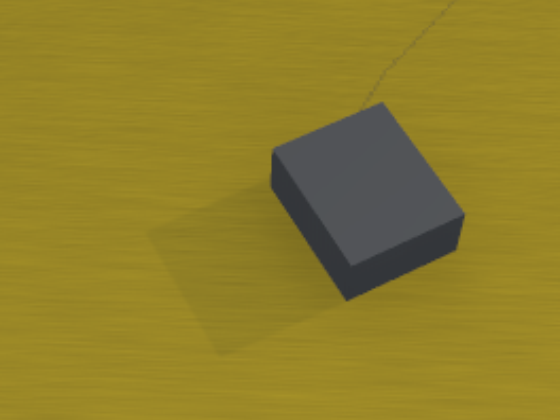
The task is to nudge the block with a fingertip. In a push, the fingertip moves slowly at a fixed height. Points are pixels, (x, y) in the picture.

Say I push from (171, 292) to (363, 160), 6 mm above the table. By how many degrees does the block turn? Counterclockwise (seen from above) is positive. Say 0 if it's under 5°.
-44
